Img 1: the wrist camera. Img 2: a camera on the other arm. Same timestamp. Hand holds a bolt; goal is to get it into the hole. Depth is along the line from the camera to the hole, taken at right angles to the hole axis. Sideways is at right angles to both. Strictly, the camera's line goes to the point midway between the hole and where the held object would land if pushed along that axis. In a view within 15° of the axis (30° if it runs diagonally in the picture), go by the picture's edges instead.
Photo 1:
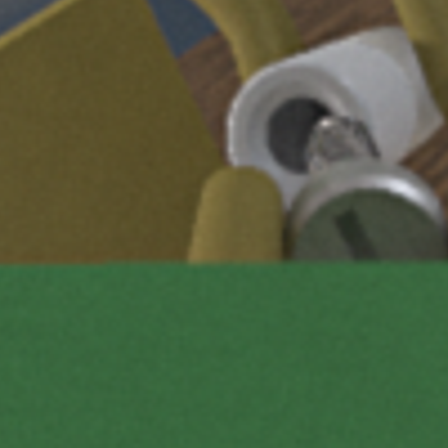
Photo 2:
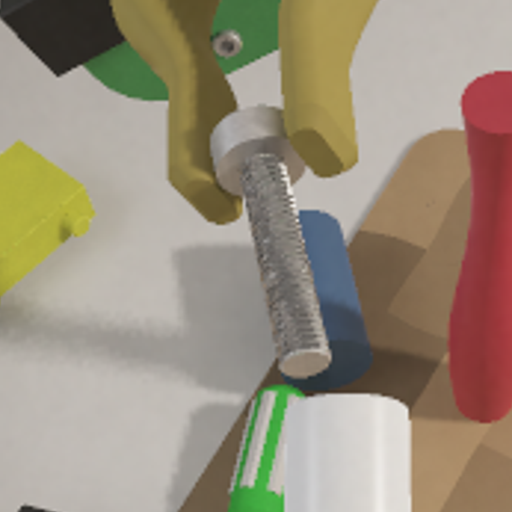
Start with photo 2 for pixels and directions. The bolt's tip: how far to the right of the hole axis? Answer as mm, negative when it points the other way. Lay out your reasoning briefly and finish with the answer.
Leading end at (306, 364), hole at (347, 409)
Gap along the axis ≈ 5.8 mm
Pushed straight in, it lands at (305, 414)
Its miss has a component of 41.2 px left
Scale that way ≈ 9.2 px/mm
Offset = 41.2 / 9.2 = 4.5 mm
Answer: -4.5

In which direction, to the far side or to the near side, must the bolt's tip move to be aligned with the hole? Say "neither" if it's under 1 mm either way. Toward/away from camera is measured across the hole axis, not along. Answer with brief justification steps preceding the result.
Photo 2: leading end at (306, 364), hole at (347, 409)
Photo 1: leading end at (341, 149), hole at (299, 138)
Let g be the gap along the axis, d the offset away from photo 2's camera, and s the offset to the right in photo 2
s ≈ -4.5 mm
In photo 2 it looks 4.9 mm out along the axis: 0.96 g - 0.26 d = 4.9
In photo 1 it looks 2.5 mm across the axis (down is positive): 1.0 d - 0.01 s = 2.5
Solving: g = 5.8 mm, d = 2.5 mm
Answer: Near side

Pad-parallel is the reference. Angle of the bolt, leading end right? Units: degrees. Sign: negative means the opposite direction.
4

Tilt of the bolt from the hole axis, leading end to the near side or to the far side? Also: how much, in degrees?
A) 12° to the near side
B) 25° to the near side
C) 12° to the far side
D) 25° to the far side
A

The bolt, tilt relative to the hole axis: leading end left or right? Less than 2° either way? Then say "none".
Right
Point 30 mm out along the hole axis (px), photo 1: (198, 192)
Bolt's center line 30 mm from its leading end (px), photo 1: (366, 250)
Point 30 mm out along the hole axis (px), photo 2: (346, 158)
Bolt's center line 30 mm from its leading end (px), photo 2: (259, 157)
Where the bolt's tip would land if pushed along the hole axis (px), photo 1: (355, 140)
